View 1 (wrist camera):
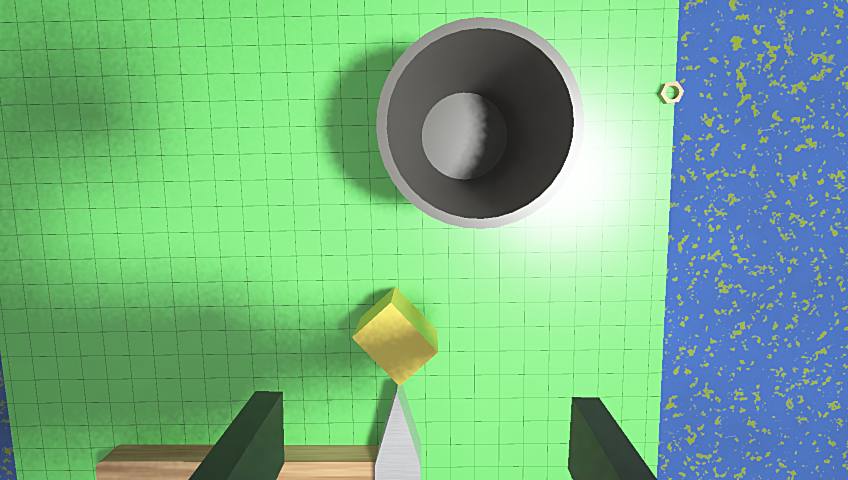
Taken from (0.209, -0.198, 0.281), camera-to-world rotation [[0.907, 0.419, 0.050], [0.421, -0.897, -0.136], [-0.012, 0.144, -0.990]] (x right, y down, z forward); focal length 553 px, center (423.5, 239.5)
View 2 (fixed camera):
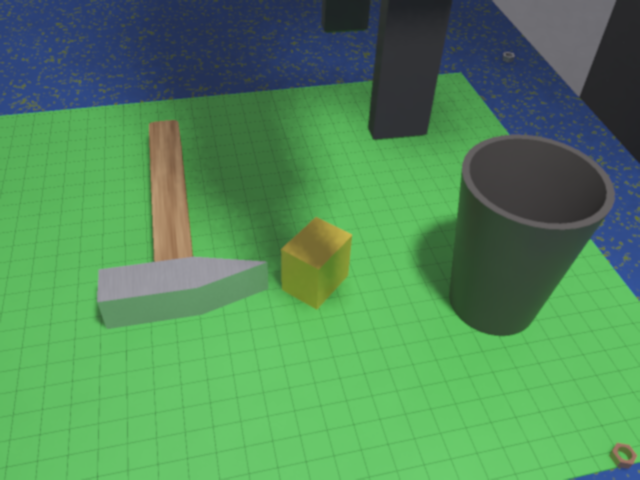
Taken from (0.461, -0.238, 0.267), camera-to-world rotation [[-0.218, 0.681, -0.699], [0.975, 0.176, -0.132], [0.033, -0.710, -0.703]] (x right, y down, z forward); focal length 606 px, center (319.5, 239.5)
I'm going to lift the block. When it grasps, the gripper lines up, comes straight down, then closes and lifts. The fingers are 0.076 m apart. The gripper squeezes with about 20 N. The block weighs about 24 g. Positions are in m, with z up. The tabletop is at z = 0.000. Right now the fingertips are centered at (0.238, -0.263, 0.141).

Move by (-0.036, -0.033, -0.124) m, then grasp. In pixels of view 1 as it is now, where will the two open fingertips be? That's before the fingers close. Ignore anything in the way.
(257, 334) and (410, 337)

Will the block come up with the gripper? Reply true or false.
false

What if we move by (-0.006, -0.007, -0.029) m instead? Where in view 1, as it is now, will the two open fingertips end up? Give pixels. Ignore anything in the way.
(283, 393) and (519, 398)

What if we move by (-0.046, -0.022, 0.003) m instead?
(91, 428) and (376, 434)

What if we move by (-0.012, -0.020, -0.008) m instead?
(227, 454) and (492, 459)

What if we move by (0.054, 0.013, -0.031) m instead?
(479, 411) and (713, 416)

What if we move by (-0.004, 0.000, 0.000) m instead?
(272, 419) and (556, 424)

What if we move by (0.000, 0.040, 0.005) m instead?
(342, 297) and (646, 302)

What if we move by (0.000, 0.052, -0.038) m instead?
(378, 231) and (613, 235)

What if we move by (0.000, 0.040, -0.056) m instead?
(369, 255) and (580, 259)
